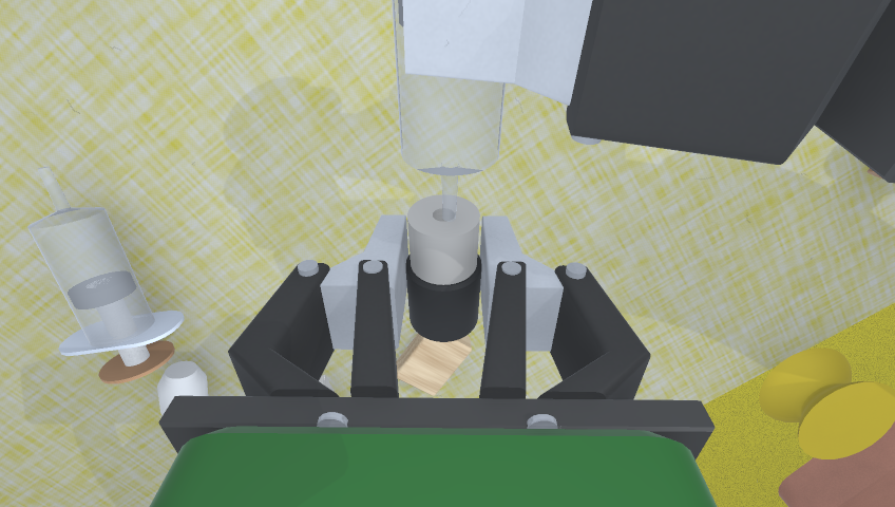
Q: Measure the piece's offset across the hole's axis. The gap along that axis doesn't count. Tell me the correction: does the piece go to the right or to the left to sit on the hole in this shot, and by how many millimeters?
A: To the left, 1.5 millimeters
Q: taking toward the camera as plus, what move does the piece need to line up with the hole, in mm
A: -1.7 mm
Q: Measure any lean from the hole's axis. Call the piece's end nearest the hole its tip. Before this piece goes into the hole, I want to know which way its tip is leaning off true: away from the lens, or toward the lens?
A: Toward the lens
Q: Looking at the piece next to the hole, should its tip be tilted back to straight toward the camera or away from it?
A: Its tip should be tilted back away from the camera.
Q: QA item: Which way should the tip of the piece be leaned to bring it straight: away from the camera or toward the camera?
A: The tip should be leaned 2° away from the camera.
